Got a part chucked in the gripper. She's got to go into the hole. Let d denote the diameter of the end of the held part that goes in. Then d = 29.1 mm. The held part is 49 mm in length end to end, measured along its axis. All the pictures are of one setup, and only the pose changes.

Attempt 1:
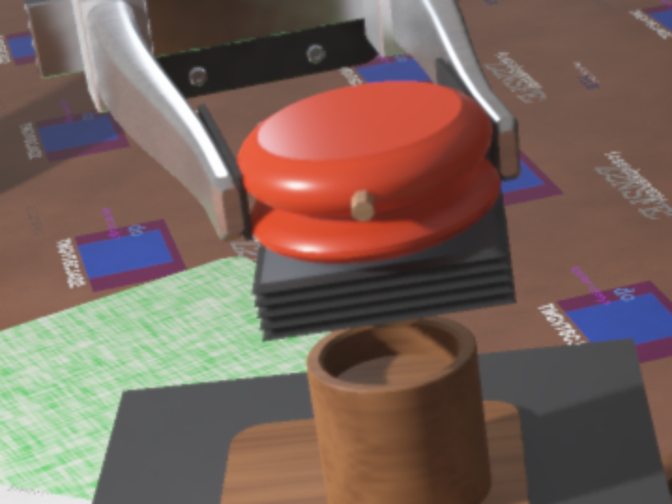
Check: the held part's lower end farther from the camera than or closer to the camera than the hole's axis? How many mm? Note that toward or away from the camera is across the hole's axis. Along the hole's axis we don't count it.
1.2 mm farther
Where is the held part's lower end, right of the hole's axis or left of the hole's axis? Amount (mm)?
2.5 mm right

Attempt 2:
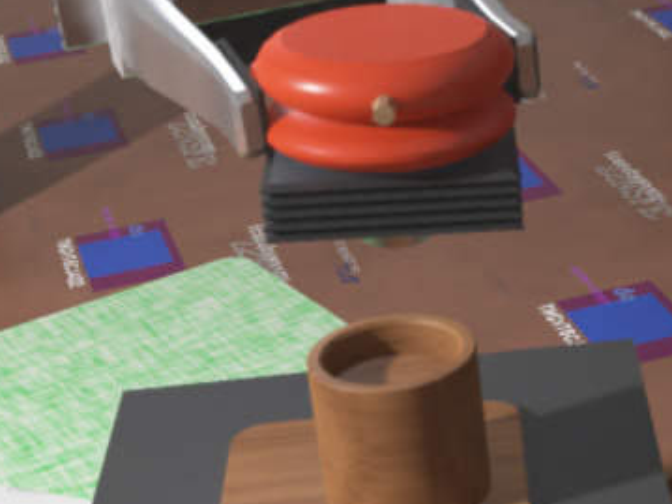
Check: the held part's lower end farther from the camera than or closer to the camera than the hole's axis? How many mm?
5.8 mm farther
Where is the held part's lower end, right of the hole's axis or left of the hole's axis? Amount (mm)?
5.1 mm right

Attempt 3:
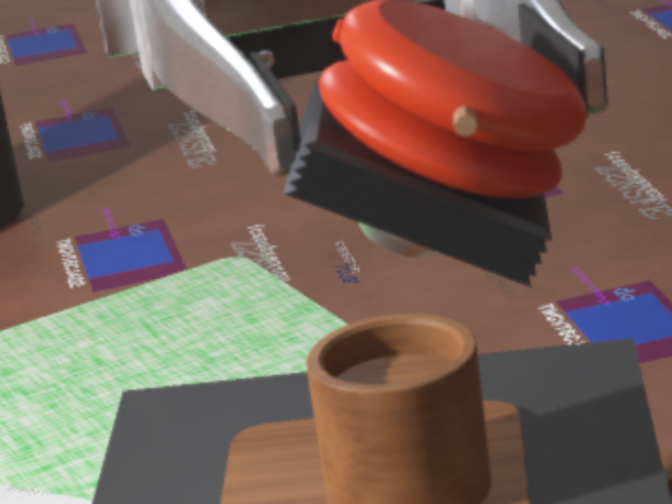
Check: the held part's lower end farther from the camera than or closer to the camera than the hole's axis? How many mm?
3.9 mm closer
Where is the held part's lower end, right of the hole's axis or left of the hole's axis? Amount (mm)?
4.1 mm right

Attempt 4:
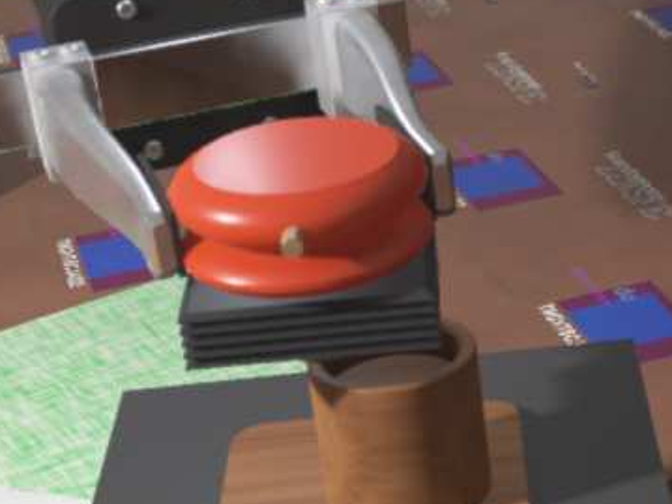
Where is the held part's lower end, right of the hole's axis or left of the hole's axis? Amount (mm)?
15.8 mm left

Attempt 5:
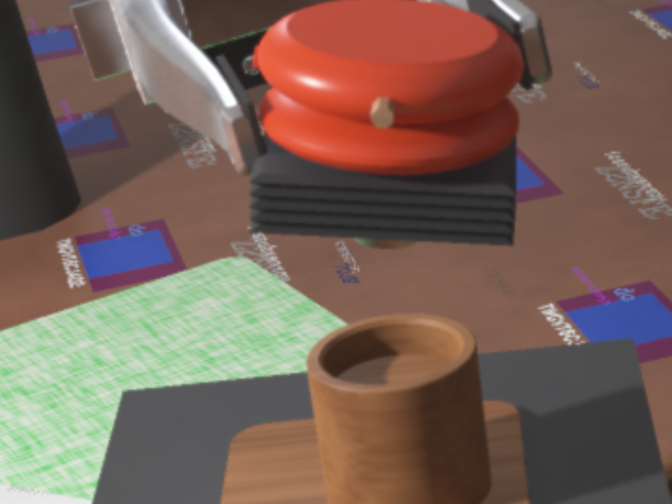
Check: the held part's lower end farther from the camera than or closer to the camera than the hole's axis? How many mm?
1.6 mm closer
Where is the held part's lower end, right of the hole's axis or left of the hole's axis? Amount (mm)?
2.5 mm right

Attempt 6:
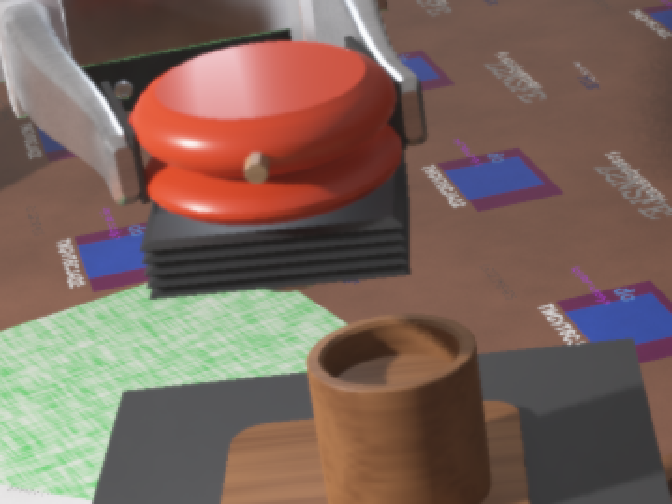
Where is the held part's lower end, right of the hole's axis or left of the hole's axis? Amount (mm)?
20.6 mm left

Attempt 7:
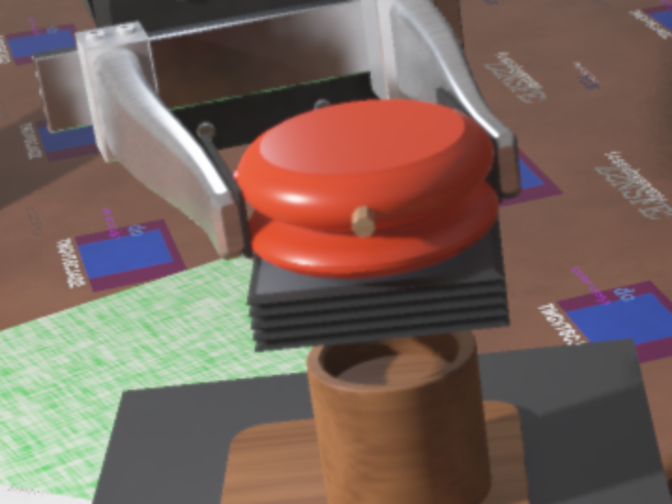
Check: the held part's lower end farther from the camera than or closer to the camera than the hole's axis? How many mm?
0.0 mm
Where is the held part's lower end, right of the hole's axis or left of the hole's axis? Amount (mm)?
0.0 mm

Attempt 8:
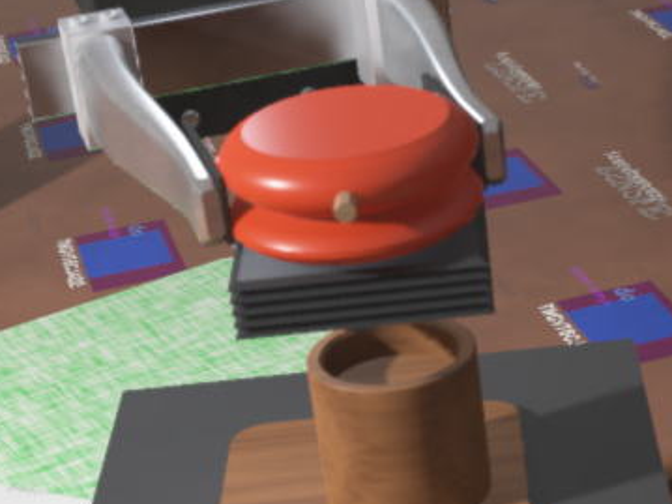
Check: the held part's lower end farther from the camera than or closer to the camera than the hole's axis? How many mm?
3.7 mm closer
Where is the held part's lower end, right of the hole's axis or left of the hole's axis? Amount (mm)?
3.3 mm left
